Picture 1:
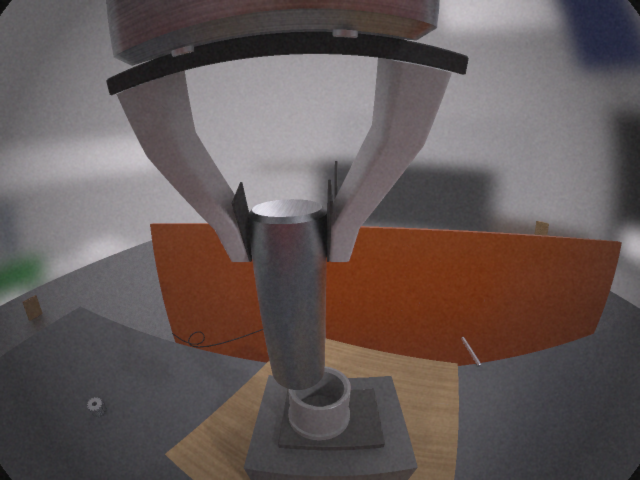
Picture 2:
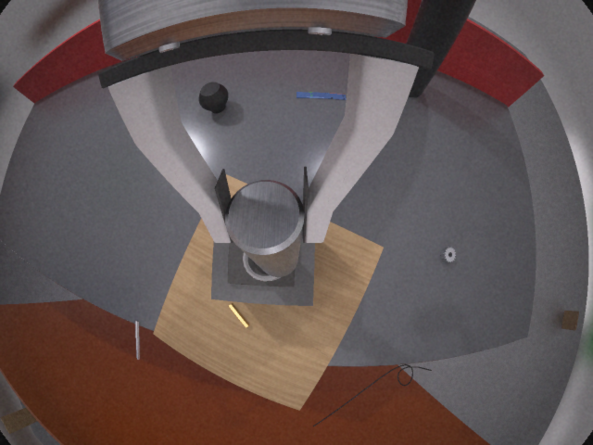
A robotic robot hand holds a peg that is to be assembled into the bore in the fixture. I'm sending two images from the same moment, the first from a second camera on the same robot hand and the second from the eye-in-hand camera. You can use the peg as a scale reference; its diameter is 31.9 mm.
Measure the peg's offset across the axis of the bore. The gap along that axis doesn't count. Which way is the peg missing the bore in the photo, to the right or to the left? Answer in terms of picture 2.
It's missing it to the right.
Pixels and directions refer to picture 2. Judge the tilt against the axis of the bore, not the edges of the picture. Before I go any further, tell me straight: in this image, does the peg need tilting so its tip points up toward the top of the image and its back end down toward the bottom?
Yes
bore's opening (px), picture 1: [319, 385]
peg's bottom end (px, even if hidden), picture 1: [298, 370]
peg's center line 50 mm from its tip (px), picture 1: [292, 308]
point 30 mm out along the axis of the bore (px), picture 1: [319, 352]
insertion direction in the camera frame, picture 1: [-0.01, 0.97, 0.23]
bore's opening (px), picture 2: [265, 258]
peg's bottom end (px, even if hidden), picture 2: [278, 257]
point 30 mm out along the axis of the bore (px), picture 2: [259, 257]
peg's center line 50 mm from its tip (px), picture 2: [273, 243]
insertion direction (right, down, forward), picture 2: [-0.01, 0.18, 0.98]
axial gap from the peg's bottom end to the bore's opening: 14 mm
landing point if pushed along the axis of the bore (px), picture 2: [279, 258]
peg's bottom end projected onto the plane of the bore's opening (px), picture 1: [299, 385]
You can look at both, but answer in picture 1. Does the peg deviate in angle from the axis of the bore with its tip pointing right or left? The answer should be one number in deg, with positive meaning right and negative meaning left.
1
